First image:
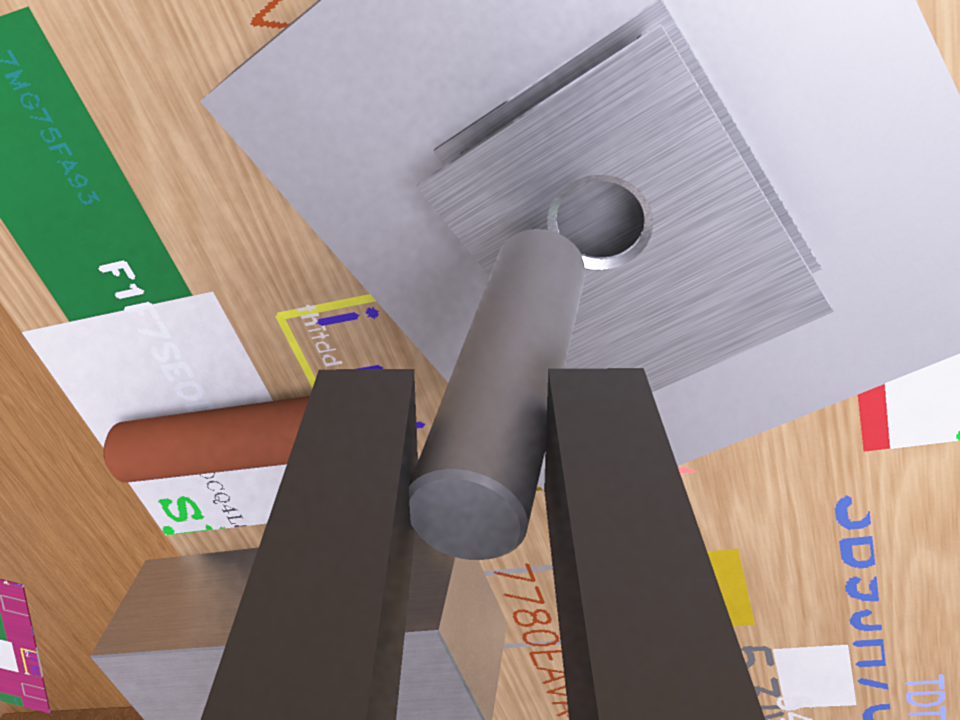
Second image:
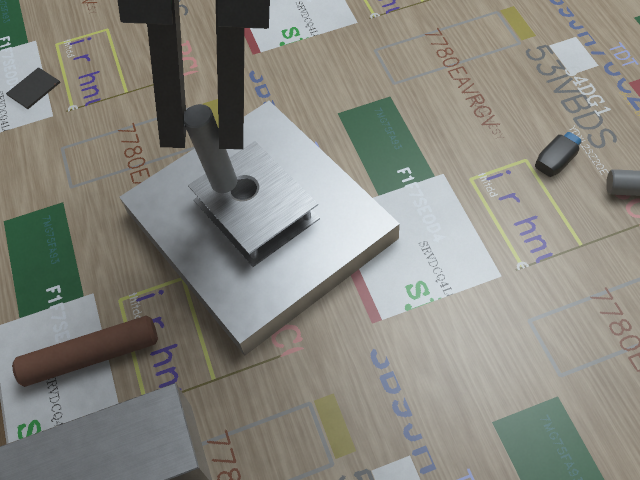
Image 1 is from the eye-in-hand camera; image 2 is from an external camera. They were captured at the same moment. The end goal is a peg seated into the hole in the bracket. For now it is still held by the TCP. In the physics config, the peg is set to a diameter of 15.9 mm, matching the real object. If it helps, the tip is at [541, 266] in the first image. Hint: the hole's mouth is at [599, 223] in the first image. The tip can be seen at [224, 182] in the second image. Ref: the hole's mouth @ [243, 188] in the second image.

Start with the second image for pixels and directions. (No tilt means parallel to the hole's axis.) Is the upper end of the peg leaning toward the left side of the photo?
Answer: Yes
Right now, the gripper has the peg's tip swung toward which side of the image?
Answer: Right
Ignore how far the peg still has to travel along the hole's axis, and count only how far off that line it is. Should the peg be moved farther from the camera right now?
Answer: Yes
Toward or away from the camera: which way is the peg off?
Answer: Toward the camera
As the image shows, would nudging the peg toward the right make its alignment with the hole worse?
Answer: No
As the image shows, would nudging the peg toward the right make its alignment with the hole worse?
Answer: No
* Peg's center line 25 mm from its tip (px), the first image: [516, 348]
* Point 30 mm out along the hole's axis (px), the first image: [590, 313]
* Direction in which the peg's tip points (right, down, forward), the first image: [0.21, -0.59, 0.78]
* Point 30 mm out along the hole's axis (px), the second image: [235, 158]
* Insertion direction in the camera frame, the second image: [0.06, 0.51, 0.86]
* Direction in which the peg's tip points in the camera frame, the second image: [0.11, 0.50, 0.86]
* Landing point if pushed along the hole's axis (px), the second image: [227, 193]
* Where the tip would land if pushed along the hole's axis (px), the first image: [547, 235]
